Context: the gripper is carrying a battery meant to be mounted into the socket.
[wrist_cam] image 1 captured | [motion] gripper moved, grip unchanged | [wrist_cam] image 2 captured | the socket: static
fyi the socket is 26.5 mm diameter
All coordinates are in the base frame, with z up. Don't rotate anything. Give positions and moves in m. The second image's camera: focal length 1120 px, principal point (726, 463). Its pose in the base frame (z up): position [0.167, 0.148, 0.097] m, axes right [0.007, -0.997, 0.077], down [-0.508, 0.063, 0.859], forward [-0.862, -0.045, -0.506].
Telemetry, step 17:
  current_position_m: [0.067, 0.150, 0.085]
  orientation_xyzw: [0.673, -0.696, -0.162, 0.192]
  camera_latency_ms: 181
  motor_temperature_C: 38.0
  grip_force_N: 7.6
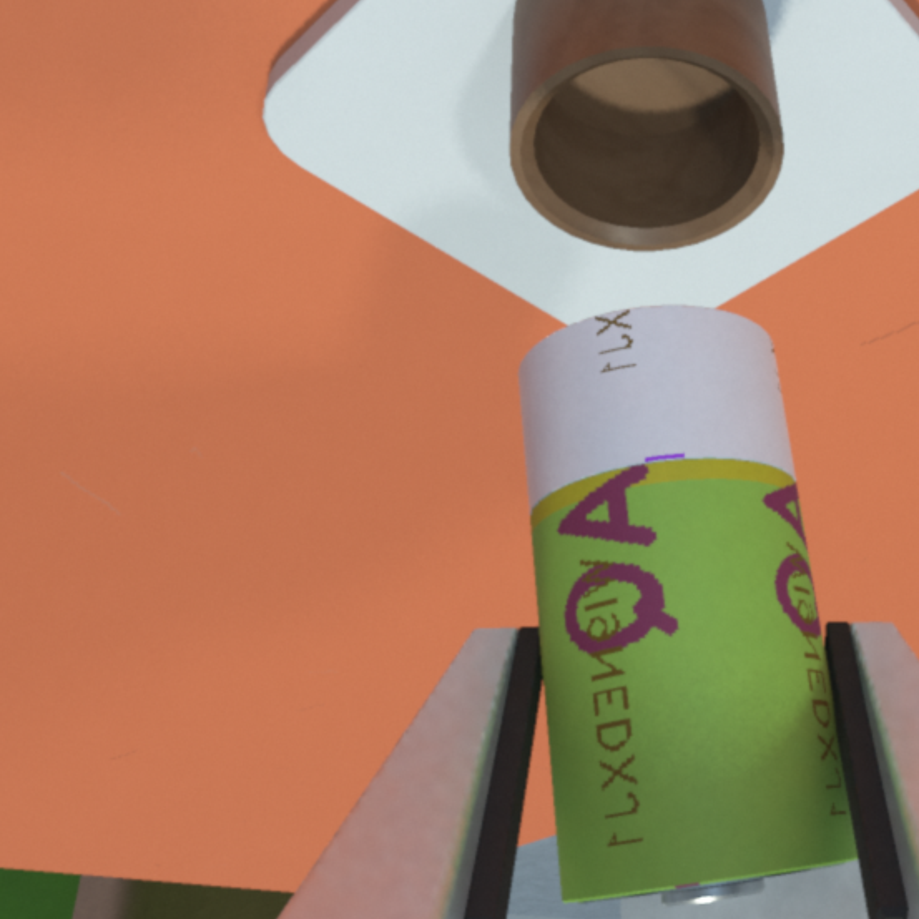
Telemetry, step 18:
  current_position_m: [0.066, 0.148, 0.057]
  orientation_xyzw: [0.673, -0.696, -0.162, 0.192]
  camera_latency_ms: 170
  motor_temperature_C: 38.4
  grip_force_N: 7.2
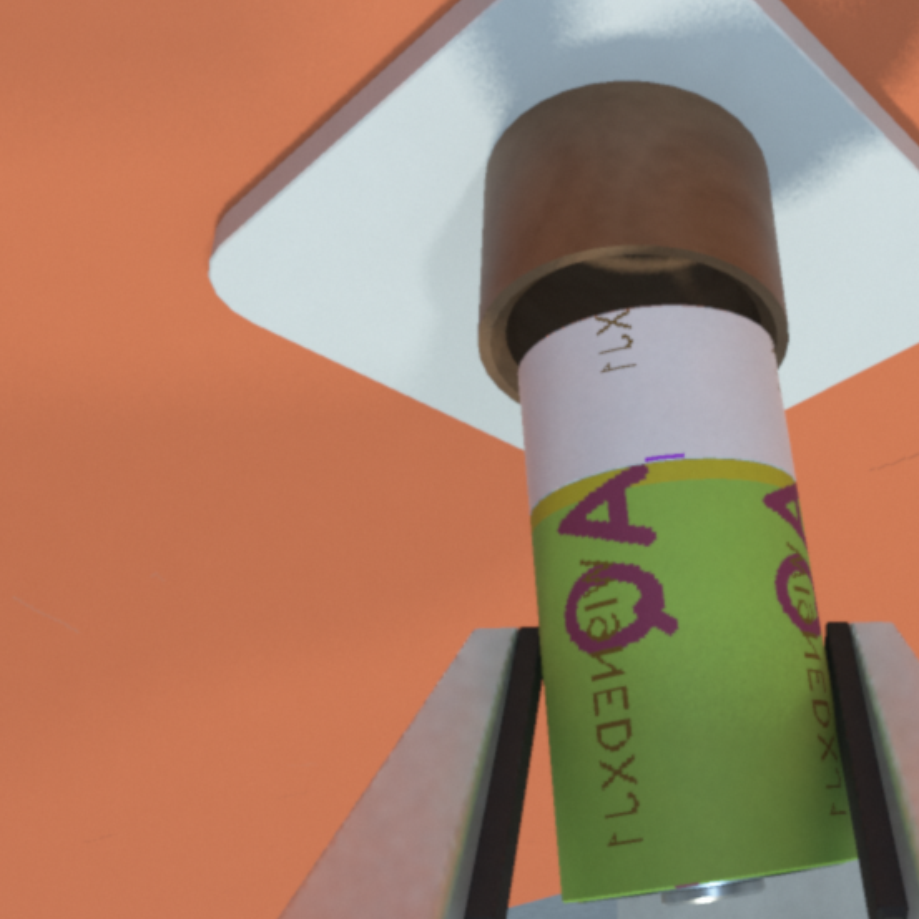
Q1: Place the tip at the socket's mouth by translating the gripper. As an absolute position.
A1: [0.065, 0.149, 0.055]
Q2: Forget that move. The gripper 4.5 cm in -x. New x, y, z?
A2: [0.021, 0.148, 0.057]
